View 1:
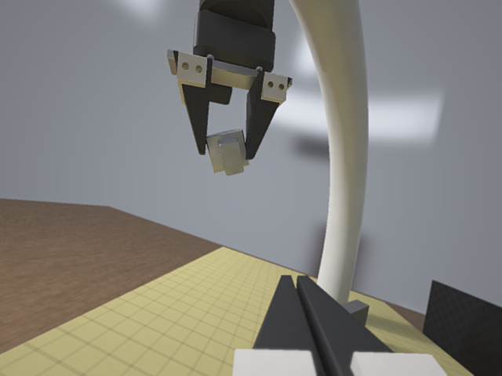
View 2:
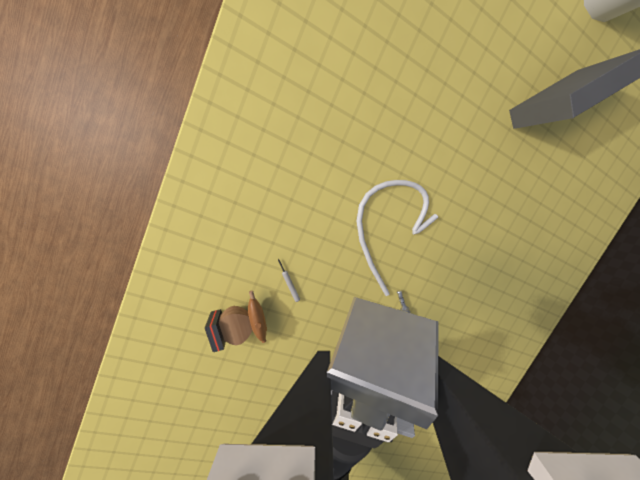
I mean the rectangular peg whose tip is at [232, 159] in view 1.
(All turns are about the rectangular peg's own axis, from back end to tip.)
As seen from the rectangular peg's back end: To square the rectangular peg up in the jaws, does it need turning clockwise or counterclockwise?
counterclockwise
